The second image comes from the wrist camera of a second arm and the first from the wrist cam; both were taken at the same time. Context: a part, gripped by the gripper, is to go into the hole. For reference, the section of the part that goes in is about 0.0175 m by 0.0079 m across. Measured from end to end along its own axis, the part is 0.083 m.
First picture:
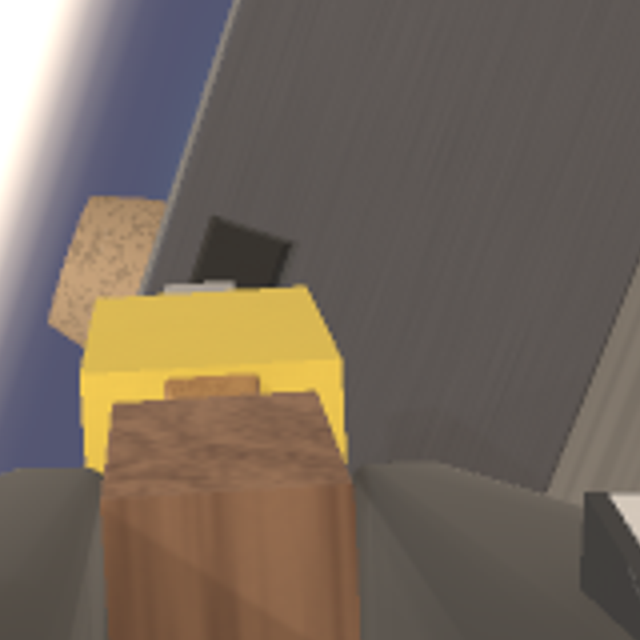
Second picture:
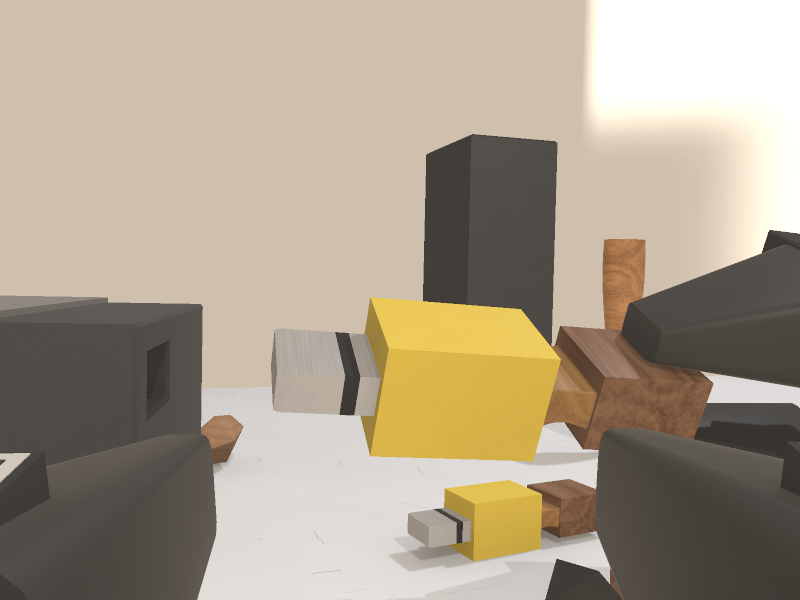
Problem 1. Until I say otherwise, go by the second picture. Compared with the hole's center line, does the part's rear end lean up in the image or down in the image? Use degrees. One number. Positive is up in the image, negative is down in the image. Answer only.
-3
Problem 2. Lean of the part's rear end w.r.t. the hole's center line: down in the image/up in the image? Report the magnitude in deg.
3° down
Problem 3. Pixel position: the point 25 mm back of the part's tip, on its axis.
[405, 375]
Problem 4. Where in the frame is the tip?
[273, 368]
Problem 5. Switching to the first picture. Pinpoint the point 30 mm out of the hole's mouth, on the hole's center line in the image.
[216, 379]
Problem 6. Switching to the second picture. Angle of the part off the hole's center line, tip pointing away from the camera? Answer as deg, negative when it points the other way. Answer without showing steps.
-6
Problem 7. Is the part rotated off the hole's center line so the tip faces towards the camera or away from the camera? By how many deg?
6° towards
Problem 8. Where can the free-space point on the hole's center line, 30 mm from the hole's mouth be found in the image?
[324, 378]
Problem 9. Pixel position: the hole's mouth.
[159, 377]
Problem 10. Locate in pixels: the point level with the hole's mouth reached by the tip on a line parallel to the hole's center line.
[158, 367]
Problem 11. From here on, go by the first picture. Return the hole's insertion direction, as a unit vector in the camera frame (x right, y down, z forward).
[0.06, -0.20, 0.98]
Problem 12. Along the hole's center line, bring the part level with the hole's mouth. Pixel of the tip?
[212, 306]
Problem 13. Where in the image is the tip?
[202, 355]
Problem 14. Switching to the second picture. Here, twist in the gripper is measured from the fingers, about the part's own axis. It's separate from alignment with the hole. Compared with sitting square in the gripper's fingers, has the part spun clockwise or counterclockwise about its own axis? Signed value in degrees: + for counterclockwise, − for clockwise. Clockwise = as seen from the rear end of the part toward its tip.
3
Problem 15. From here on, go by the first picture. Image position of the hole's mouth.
[229, 305]
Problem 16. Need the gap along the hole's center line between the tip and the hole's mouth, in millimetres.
20.6
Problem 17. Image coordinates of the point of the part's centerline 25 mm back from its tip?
[208, 413]
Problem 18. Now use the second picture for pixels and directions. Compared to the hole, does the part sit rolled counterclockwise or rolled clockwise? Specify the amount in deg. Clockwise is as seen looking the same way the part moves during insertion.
21° counterclockwise
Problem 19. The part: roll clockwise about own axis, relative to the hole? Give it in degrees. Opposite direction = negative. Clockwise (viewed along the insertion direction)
-21
